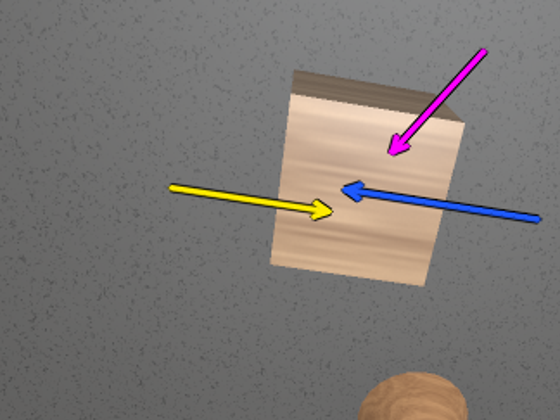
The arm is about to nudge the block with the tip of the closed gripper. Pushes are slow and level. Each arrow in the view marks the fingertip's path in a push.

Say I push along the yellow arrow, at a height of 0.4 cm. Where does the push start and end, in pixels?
From (171, 187) to (328, 211)

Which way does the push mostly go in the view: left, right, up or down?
right

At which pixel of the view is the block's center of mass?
(356, 174)

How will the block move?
It slides, and turns counterclockwise by about 25° (seen from above).
